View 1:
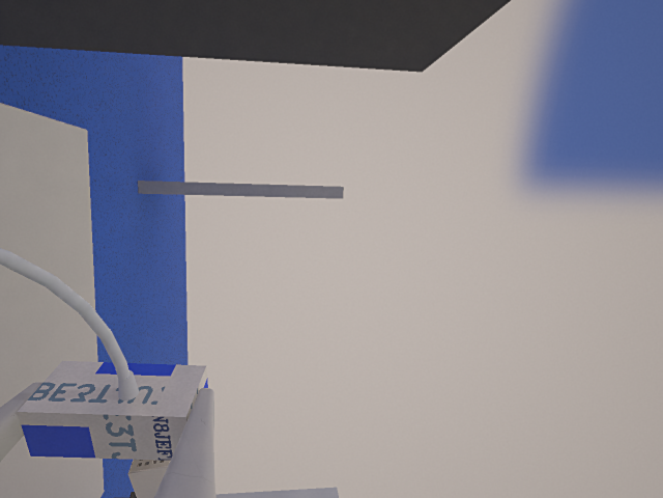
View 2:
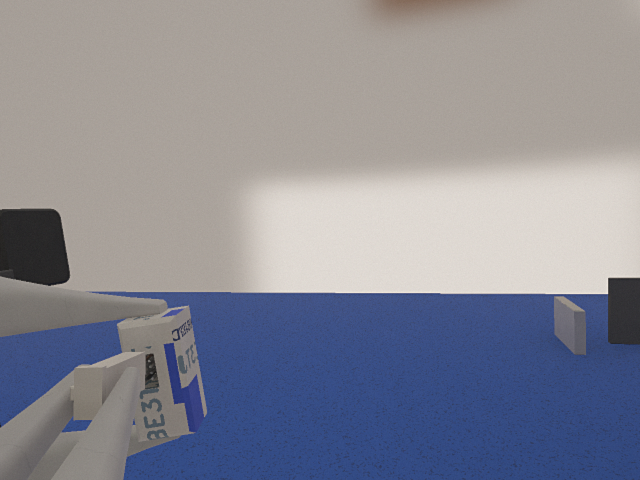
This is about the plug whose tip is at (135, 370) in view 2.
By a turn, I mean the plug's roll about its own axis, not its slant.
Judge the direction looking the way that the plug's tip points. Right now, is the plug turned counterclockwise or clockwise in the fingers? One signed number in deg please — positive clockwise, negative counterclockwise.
-5.5
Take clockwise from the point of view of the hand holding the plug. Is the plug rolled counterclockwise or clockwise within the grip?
Counterclockwise
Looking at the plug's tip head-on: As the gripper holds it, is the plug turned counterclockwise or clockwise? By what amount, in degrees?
Clockwise, 5.5°
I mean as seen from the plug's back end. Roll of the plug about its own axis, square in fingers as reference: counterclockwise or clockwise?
Counterclockwise
